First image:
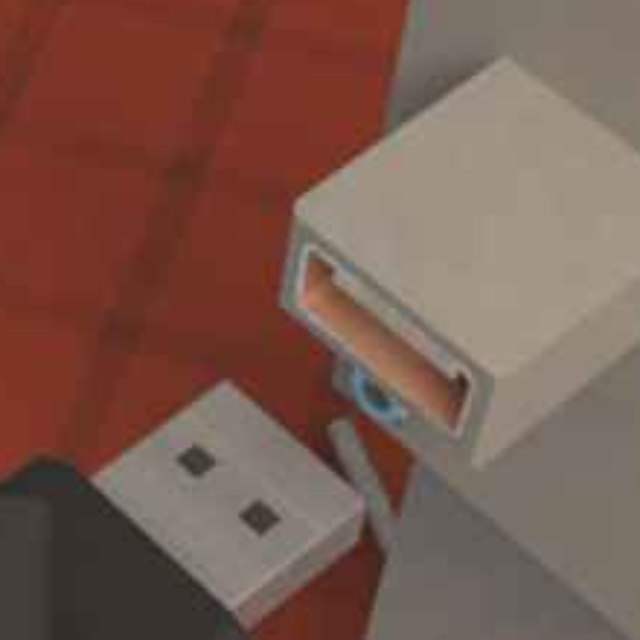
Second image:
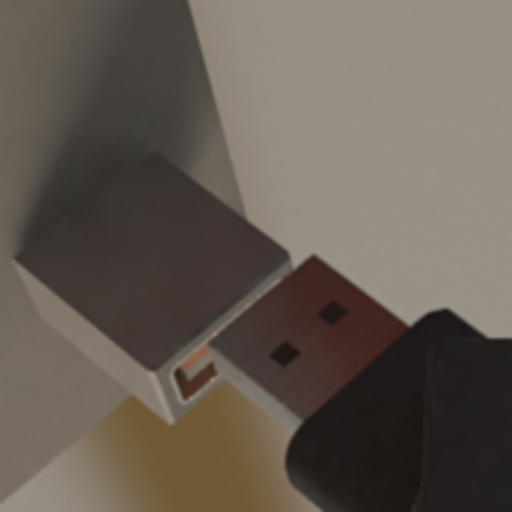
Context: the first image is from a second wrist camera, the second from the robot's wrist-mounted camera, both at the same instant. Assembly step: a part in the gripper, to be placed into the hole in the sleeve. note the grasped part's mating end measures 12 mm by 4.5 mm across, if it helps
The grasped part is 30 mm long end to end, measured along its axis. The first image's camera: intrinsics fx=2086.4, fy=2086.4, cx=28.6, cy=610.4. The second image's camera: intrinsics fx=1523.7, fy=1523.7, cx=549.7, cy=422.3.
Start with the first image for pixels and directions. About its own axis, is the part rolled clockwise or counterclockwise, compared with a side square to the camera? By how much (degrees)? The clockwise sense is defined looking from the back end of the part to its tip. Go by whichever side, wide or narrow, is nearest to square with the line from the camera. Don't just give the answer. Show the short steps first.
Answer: Across its tip, its midline runs from x=223, y=398 to x=364, y=521
Square to the camera, that would run from x=232, y=379 to x=353, y=538
So it's rolled about 23° counterclockwise
Answer: 23° counterclockwise

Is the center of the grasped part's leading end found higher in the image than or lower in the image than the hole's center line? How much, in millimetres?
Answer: 2.5 mm lower

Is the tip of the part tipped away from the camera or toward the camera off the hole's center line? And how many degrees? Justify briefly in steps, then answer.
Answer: If it were straight, the part would be seen about 62° from end-on
It's seen about 62° from end-on
Its back end leans 62 - 62 = 0°
Answer: 0°

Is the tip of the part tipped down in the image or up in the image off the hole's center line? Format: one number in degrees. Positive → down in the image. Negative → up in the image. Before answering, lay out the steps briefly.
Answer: Tip at x=292, y=458
10 mm back along its center line: x=171, y=551
If it were straight, that would be at x=171, y=550
The difference has a component of 0.7 px down in the image
At about 17.09 px/mm, that's 0.7 / 17.09 = 0.0 mm
Its back end leans asin(0.0 / 10) = 0° that way
Answer: 0

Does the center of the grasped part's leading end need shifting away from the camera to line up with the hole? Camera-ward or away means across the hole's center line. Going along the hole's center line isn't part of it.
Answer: No

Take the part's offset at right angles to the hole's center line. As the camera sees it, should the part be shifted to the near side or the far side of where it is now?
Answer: the near side
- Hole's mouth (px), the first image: x=382, y=339
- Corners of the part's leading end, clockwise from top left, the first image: x=226, y=375, x=370, y=500, x=359, y=542, x=220, y=420
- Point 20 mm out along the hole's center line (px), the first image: x=124, y=531
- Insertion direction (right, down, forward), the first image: [0.75, -0.56, 0.34]
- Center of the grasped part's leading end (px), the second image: x=264, y=311
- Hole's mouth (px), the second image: x=232, y=341
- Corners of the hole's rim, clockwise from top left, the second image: x=171, y=370, x=280, y=279, x=288, y=313, x=184, y=403
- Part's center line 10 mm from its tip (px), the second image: x=350, y=378
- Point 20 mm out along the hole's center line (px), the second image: x=396, y=472
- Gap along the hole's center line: 5.0 mm
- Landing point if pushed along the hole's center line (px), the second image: x=223, y=278
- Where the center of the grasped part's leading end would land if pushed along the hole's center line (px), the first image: x=351, y=414
